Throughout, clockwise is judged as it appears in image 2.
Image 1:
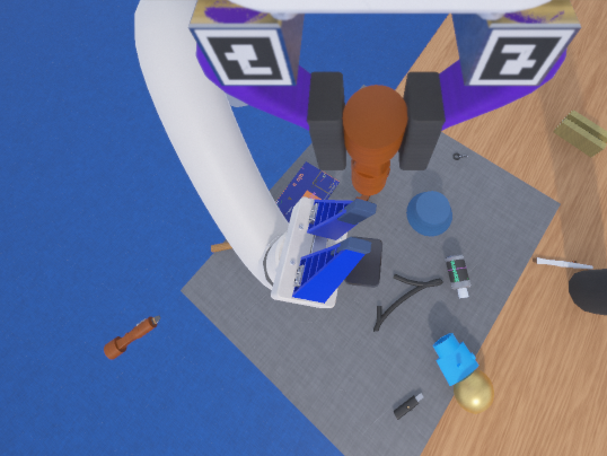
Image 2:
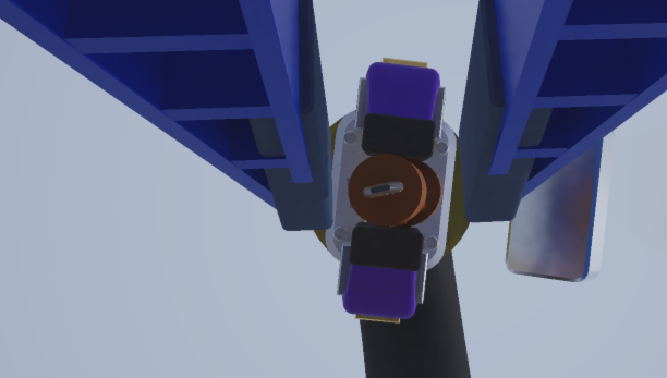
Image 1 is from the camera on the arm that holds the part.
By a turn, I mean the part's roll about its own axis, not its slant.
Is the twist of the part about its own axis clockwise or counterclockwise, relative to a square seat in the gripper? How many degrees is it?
counterclockwise, 17.7°
